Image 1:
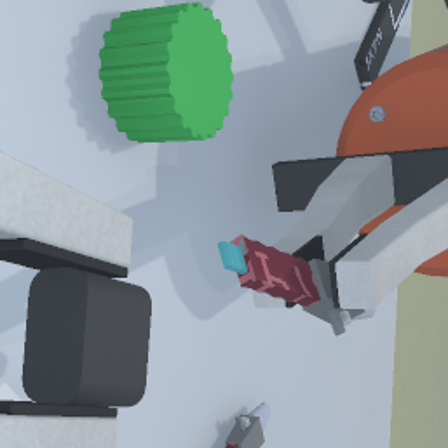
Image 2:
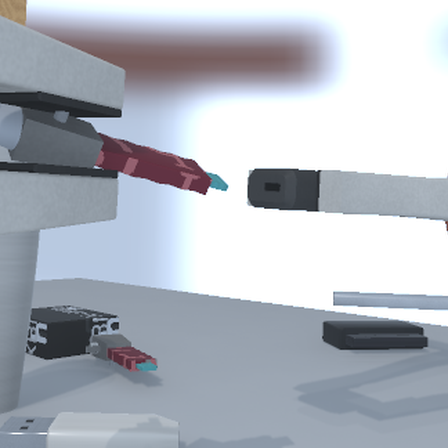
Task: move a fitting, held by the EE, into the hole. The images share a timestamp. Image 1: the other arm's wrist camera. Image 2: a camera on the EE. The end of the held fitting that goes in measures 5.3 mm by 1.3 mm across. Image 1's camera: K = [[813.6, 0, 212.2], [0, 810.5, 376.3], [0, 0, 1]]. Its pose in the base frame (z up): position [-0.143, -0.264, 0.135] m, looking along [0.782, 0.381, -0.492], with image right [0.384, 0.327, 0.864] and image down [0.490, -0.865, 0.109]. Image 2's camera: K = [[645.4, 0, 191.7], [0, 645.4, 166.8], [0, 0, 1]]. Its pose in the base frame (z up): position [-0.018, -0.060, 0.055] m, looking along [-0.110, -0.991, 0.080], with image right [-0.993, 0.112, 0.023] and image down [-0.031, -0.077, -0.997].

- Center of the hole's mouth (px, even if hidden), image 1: (130, 331)
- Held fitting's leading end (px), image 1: (223, 254)
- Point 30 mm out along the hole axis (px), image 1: (225, 348)
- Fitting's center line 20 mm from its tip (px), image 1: (285, 276)
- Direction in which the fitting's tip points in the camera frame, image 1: [-0.63, -0.10, -0.77]
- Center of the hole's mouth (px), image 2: (272, 187)
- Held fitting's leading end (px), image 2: (222, 183)
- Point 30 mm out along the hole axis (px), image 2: (166, 180)
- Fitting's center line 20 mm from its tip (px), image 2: (134, 159)
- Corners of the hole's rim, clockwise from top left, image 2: (264, 183), (279, 183), (279, 191), (264, 190)
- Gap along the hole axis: 27 mm
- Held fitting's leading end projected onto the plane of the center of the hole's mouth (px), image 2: (320, 189)
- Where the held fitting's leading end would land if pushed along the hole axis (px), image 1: (138, 221)
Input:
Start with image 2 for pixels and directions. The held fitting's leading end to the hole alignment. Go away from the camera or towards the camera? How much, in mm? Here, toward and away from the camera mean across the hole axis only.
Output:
17 mm away
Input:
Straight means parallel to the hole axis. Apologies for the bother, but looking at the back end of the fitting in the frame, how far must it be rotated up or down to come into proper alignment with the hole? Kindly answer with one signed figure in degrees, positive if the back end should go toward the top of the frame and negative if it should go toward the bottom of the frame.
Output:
-10°
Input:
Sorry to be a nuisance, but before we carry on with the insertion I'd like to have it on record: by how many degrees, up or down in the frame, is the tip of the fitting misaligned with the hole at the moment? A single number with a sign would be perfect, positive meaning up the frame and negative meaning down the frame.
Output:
-10°
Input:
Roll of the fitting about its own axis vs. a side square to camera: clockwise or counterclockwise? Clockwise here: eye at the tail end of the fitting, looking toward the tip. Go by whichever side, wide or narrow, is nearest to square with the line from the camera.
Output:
Clockwise
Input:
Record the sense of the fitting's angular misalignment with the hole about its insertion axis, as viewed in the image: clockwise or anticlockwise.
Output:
clockwise
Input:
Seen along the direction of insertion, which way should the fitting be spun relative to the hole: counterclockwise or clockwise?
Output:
It should be spun counterclockwise.
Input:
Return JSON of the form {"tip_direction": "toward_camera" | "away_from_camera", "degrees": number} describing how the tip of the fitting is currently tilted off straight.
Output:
{"tip_direction": "toward_camera", "degrees": 2}
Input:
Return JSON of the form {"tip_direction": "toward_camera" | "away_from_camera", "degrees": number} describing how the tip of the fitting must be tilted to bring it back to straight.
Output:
{"tip_direction": "away_from_camera", "degrees": 2}
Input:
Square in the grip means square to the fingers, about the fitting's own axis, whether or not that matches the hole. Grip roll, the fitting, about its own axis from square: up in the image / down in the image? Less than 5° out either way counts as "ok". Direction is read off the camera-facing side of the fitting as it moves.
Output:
Down
